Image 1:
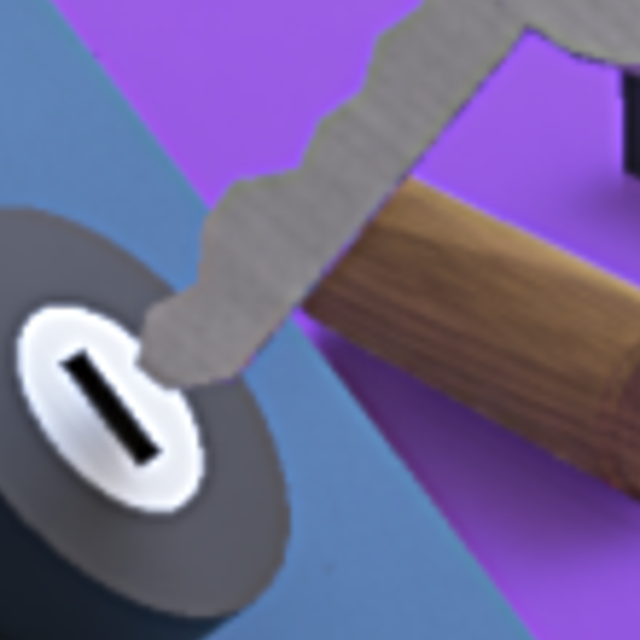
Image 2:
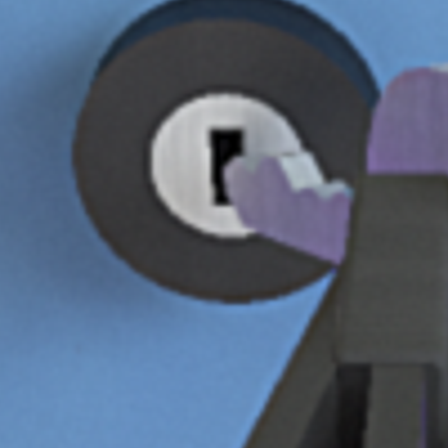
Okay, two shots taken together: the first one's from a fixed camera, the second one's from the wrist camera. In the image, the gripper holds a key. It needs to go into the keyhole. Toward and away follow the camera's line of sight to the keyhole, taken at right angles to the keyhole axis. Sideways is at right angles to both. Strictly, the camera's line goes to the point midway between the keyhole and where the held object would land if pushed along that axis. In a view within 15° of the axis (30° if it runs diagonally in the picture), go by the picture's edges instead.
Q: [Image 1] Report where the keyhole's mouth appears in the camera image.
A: (110, 408)
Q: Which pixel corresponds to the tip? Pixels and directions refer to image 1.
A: (150, 379)
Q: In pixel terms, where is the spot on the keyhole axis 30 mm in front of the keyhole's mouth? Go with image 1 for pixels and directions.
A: (483, 112)
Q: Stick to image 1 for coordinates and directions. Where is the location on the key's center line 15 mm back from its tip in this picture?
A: (324, 172)
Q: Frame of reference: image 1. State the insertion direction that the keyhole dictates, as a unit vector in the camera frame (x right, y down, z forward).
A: [-0.72, 0.49, 0.49]
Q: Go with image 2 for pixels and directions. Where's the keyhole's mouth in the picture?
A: (228, 166)
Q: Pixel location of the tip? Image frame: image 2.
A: (240, 178)
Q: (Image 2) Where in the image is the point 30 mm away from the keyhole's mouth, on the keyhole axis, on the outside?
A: (187, 329)
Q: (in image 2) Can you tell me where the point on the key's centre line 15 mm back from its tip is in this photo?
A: (316, 204)
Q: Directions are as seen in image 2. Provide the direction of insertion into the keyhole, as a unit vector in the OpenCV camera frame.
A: [0.00, -0.46, 0.89]
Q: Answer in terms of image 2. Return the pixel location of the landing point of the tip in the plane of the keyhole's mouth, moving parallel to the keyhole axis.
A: (242, 166)
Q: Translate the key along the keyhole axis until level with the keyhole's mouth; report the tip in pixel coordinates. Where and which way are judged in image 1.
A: (121, 402)
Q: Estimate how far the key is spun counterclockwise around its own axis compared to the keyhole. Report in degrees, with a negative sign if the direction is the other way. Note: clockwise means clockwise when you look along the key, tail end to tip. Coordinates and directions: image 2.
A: 0
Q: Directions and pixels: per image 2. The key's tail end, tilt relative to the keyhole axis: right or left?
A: right
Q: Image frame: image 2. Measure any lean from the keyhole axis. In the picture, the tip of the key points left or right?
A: left
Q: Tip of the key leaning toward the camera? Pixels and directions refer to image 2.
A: No
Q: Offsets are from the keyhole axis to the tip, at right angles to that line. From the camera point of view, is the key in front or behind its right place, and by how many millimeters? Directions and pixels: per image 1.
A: Behind, 1.2 mm
